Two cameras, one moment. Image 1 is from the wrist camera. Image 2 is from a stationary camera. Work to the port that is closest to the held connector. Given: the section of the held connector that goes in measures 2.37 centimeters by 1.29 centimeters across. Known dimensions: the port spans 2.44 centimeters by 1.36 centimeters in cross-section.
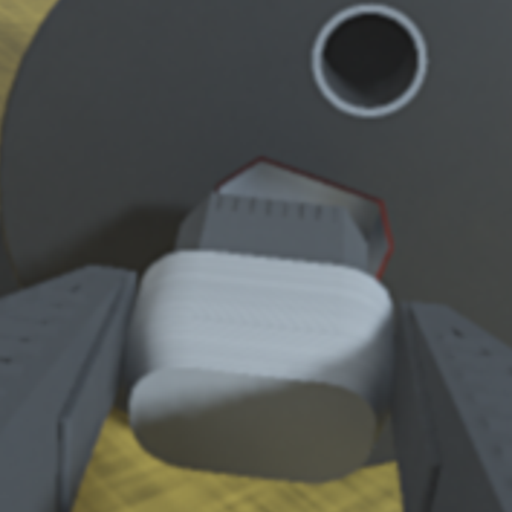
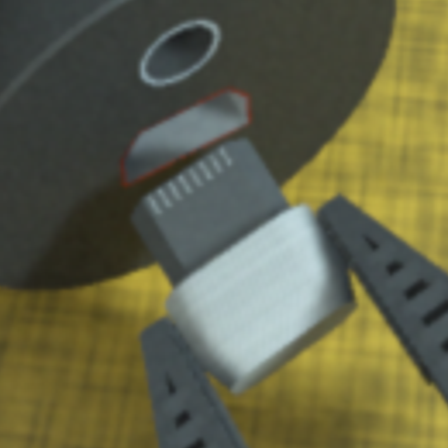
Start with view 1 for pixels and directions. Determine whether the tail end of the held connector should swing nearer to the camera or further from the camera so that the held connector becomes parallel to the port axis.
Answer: nearer
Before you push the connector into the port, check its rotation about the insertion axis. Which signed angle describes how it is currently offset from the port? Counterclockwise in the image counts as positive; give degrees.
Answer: +14.5°
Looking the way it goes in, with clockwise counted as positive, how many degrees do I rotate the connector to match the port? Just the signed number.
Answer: +14.5
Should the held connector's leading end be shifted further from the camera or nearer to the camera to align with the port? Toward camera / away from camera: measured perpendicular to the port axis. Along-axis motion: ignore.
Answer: further
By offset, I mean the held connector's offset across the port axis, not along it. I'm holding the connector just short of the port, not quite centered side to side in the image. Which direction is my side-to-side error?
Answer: Leftward.
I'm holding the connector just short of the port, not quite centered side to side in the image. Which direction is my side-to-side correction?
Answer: Rightward.
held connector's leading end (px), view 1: [273, 240]
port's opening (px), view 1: [302, 226]
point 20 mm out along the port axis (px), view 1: [299, 290]
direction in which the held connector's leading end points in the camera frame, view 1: [0.10, -0.43, 0.90]
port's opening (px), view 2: [186, 132]
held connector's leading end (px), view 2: [189, 178]
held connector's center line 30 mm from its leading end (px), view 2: [282, 327]
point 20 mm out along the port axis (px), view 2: [241, 220]
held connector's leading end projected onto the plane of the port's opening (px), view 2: [167, 142]
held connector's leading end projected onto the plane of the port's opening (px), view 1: [276, 216]
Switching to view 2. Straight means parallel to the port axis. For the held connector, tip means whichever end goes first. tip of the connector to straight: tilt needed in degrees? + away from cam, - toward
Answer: +11.1°
